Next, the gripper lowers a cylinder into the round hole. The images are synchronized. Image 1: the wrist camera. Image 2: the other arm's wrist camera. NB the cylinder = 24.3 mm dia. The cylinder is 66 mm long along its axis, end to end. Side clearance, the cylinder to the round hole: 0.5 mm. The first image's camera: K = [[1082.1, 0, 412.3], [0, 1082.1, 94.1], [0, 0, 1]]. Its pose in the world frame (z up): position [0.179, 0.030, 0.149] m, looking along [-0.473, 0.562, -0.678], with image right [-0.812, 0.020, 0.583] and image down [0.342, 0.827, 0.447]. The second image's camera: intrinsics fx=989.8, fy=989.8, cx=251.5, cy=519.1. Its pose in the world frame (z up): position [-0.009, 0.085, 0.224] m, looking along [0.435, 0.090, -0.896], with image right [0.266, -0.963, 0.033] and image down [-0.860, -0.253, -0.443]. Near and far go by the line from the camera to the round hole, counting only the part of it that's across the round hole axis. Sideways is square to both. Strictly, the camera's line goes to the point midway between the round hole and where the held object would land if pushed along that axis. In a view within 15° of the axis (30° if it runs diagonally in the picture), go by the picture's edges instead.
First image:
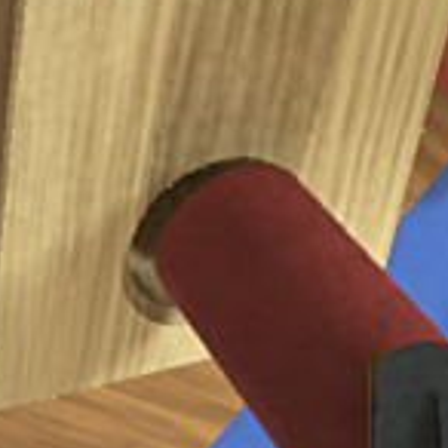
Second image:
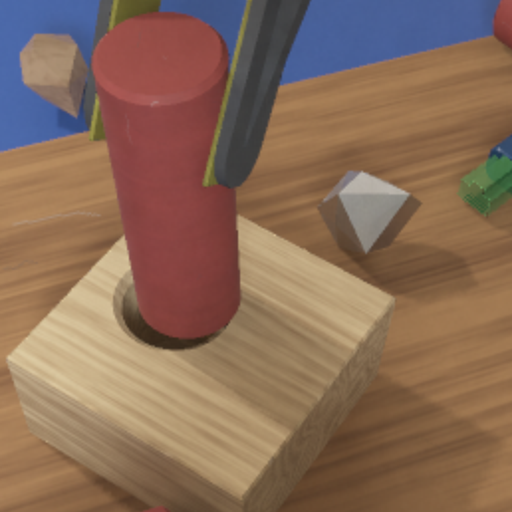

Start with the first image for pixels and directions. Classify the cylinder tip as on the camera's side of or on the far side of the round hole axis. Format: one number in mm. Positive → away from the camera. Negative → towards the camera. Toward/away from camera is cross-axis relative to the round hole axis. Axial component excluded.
-4
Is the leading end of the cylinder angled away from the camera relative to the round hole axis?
No
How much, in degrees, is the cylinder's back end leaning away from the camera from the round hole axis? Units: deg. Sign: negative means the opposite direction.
3
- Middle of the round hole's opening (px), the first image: (215, 243)
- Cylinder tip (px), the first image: (230, 230)
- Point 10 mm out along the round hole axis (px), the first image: (248, 282)
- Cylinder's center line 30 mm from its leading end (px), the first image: (343, 368)
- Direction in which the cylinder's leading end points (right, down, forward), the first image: [-0.58, -0.50, 0.65]
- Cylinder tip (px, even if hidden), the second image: (189, 300)
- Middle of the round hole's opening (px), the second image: (173, 301)
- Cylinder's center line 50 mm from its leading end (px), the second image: (168, 128)
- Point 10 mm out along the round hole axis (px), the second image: (172, 273)
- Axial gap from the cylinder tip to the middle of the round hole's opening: 4 mm
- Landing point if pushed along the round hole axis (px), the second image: (189, 309)
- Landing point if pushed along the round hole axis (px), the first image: (218, 217)
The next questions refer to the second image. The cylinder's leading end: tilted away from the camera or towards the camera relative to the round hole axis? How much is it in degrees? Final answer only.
Towards, 1°
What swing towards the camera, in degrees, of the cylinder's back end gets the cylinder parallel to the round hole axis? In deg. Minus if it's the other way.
1
